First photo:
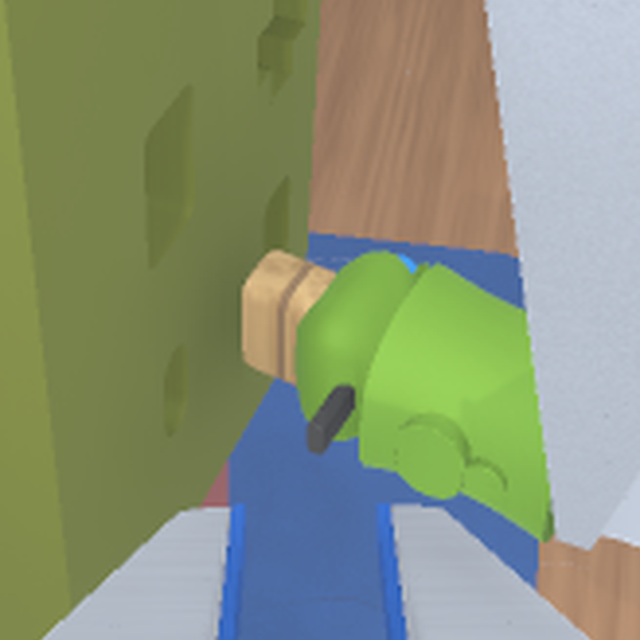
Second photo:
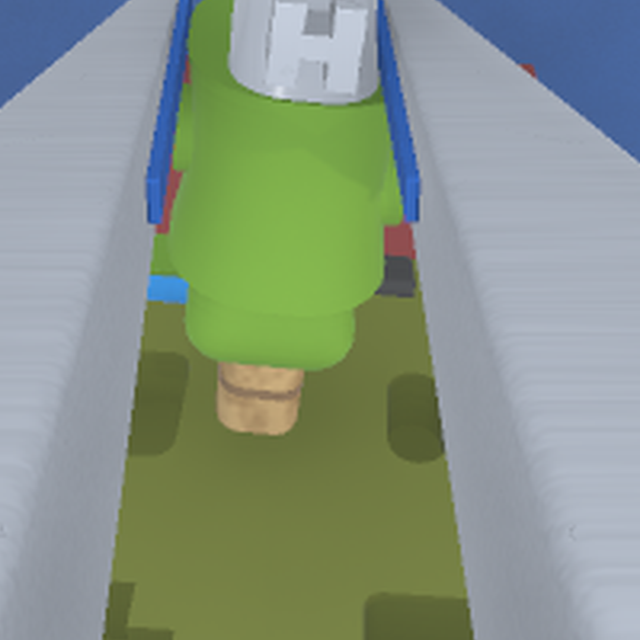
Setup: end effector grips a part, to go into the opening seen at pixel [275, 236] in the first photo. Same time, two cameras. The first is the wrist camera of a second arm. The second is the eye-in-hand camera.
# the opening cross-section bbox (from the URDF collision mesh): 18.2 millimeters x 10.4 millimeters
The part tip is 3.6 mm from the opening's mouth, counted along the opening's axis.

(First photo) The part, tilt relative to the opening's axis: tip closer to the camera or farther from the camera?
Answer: Farther
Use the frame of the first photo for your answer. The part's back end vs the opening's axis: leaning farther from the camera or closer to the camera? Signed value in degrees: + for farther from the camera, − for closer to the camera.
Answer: -5.1
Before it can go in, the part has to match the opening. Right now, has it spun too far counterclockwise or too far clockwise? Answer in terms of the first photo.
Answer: counterclockwise
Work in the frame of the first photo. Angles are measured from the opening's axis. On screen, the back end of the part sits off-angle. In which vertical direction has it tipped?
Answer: Down
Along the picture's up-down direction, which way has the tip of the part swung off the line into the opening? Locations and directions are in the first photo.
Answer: Upward
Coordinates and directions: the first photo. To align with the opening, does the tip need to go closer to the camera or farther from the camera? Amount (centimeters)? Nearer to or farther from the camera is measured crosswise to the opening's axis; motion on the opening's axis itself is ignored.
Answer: Farther, 1.05 cm
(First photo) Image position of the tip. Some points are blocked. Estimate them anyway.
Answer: [259, 307]
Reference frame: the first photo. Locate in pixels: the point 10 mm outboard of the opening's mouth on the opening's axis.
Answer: [338, 254]
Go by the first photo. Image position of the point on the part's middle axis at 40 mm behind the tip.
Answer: [519, 412]
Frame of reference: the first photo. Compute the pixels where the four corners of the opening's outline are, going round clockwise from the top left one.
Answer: [290, 167], [286, 262], [261, 303], [263, 208]
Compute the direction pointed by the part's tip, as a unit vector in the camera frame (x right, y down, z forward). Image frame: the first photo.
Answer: [-0.87, -0.36, 0.33]
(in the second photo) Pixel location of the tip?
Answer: [256, 381]
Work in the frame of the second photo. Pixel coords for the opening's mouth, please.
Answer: [144, 400]
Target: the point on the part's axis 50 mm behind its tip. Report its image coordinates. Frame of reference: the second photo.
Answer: [302, 36]
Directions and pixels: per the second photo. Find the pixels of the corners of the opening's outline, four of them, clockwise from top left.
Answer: [119, 349], [193, 353], [172, 458], [89, 453]
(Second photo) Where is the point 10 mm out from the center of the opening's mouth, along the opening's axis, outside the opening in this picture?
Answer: [140, 338]
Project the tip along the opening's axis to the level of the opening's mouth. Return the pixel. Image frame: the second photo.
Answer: [257, 403]
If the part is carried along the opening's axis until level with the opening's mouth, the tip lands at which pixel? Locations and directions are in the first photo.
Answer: [236, 300]
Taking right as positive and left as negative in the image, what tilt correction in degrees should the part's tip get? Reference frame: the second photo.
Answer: 7.2°
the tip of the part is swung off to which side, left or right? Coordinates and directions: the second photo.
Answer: left
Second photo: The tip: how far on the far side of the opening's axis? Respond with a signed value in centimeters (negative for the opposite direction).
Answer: -0.19
